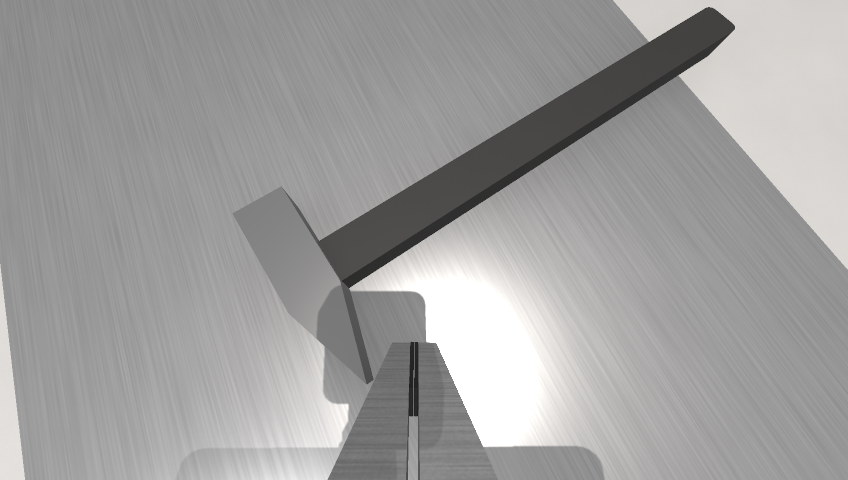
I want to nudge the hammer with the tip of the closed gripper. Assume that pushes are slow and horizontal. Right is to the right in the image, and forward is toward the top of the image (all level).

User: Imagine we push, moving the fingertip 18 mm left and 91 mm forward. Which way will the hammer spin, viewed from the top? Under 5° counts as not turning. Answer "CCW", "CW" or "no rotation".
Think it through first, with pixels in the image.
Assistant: The push goes from (414, 354) to (374, 135).
In the image, it goes mostly up.
The center of mass is at (351, 246).
The push's line passes right of the center of mass.
Pushing up, right of the center of mass, turns it counterclockwise.
Answer: CCW

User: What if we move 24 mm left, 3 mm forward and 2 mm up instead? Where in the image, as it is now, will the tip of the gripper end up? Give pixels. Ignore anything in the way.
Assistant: (346, 346)

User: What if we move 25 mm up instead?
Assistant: (414, 354)

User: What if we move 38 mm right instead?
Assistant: (519, 354)
